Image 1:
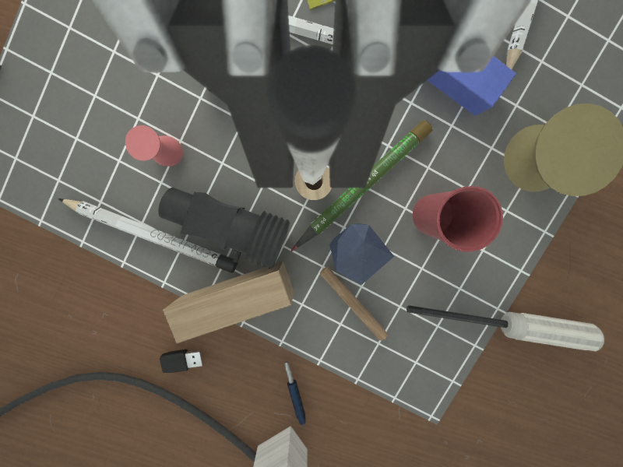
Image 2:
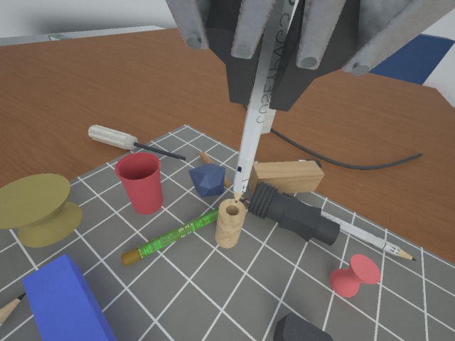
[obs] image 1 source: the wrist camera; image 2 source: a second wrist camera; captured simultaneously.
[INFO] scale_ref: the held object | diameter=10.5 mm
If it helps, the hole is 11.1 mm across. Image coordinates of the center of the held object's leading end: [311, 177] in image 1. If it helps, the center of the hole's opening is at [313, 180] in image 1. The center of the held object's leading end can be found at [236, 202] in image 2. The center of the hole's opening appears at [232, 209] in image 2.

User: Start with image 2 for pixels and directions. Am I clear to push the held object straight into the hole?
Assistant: Not yet. Shift the held object 2 mm left and 1 mm away from the camera. Then slide it straight in.
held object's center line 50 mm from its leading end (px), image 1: [311, 168]
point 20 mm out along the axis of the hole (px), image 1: [314, 178]
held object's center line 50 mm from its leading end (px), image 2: [246, 153]
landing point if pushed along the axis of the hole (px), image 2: [234, 211]
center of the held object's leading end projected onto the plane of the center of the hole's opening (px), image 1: [311, 178]
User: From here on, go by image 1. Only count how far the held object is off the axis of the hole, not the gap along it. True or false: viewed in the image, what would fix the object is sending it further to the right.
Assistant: True
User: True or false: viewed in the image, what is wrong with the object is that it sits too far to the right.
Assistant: False
